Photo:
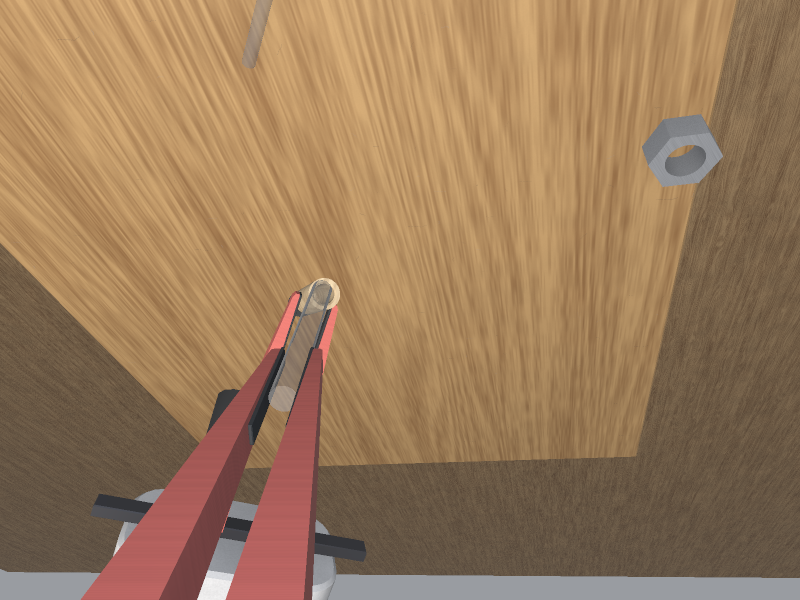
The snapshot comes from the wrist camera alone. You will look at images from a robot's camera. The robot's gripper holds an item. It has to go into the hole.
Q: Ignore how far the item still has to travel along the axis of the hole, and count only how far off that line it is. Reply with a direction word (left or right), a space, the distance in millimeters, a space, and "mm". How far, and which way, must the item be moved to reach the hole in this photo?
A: right 1.7 mm

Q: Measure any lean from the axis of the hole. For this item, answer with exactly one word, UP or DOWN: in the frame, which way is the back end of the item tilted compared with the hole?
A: DOWN

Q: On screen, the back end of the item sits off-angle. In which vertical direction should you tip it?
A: Up

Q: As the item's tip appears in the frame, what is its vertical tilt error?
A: Tip tilted up

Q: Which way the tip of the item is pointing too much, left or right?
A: It points too much to the right.

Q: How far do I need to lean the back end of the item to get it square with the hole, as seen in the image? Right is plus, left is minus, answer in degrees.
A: 16°

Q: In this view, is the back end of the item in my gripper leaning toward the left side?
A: Yes

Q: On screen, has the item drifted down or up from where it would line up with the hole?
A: Up
